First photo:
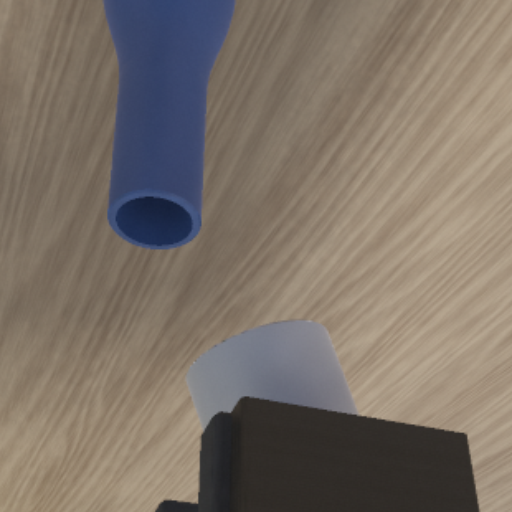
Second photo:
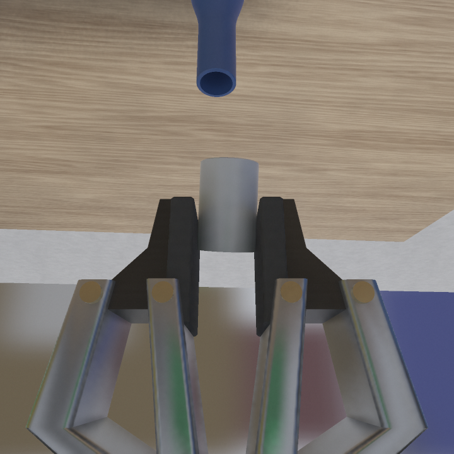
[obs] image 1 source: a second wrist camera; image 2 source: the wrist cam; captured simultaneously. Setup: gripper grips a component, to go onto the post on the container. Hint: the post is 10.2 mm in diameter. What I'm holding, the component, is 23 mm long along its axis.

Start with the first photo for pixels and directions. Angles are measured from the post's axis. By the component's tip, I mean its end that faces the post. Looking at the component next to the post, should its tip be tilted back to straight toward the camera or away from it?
Its tip should be tilted back away from the camera.
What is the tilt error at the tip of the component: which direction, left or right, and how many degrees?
Left, 20°
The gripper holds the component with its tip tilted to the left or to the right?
The tip is tilted to the left.
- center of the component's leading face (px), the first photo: [256, 355]
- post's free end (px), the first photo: [154, 222]
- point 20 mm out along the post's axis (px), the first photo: [144, 382]
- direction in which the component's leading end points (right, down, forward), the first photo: [-0.33, -0.92, 0.20]
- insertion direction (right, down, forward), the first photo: [0.00, -0.93, 0.37]
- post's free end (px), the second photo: [216, 83]
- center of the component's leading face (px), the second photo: [229, 162]
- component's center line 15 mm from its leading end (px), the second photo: [227, 218]
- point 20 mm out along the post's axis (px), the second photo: [215, 150]
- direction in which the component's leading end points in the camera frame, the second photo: [0.04, -1.00, 0.01]
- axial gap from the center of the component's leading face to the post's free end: 16.6 mm
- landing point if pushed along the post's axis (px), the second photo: [229, 111]
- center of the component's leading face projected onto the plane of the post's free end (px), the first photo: [258, 224]
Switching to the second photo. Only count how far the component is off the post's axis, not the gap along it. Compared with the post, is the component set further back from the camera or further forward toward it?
Further back
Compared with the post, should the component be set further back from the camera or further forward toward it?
Further forward
